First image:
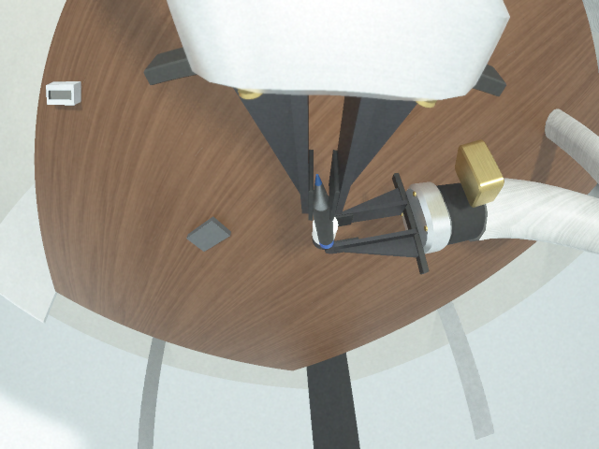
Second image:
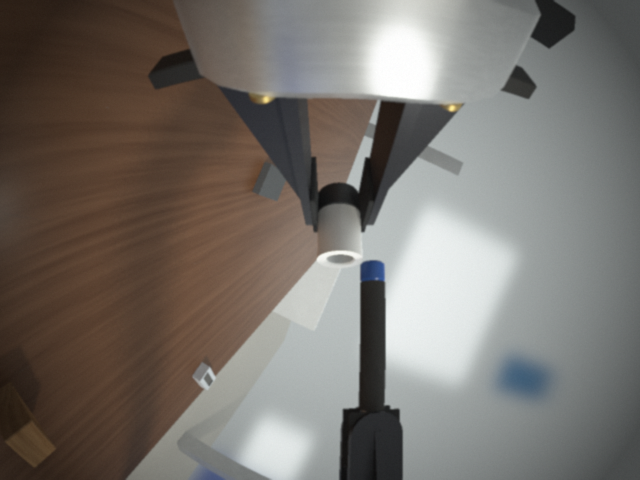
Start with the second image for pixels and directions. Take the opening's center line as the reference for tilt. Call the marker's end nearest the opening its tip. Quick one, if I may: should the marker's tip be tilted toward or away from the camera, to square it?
Away
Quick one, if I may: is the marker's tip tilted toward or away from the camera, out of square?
Toward
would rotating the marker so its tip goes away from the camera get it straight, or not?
yes
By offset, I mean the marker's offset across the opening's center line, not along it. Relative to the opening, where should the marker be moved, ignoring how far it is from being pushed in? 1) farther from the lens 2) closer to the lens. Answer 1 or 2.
2
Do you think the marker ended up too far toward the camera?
No
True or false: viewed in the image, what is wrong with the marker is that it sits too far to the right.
True
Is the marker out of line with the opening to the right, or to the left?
right
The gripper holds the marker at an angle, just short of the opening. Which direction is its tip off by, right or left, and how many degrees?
Right, 2 degrees
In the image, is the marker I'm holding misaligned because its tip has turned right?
Yes
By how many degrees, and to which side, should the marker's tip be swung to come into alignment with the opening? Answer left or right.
2 degrees, left
